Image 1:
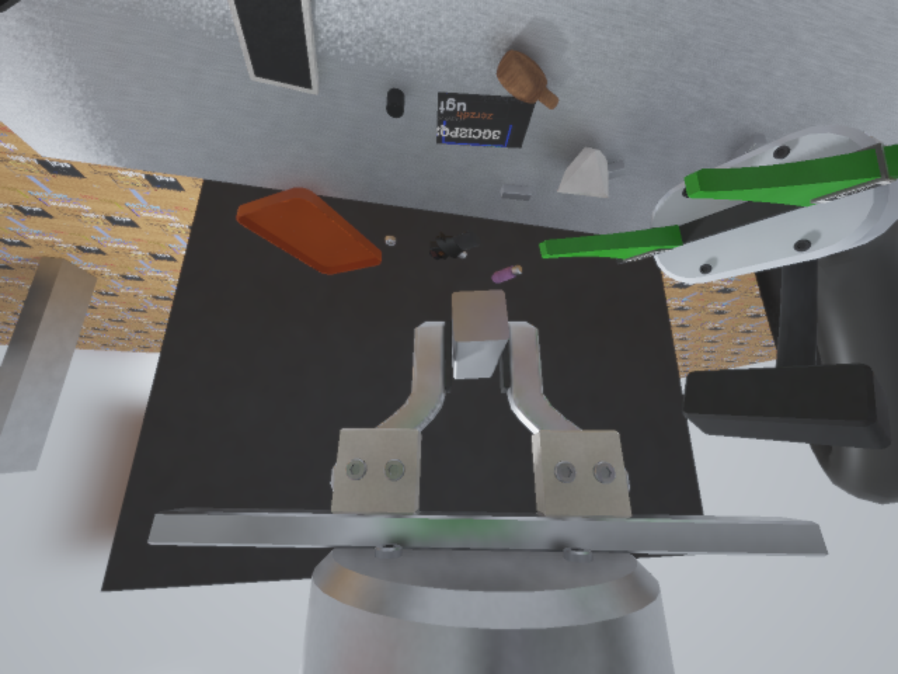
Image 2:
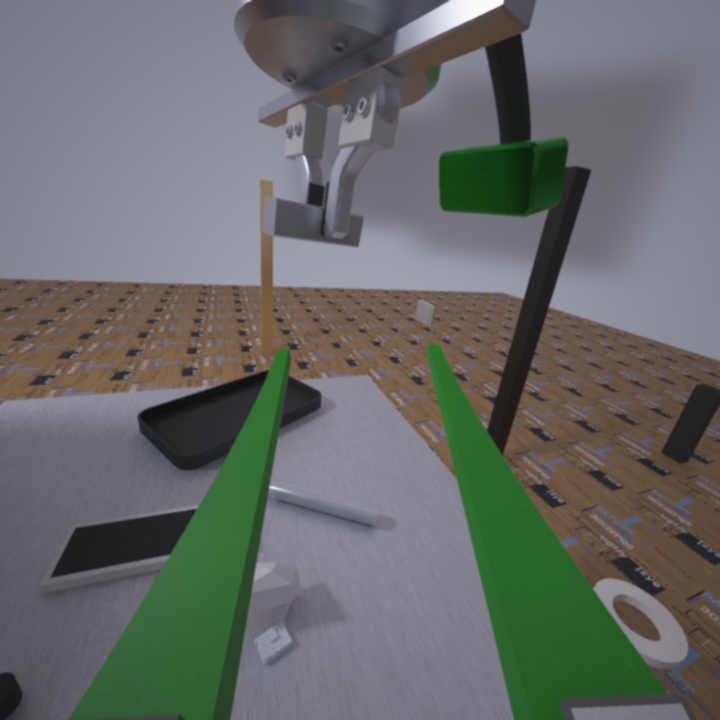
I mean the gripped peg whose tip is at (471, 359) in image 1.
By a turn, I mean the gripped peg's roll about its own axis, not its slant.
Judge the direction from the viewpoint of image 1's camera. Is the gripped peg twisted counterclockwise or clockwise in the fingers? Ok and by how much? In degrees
3.5° counterclockwise
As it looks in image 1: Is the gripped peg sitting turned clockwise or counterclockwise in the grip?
counterclockwise
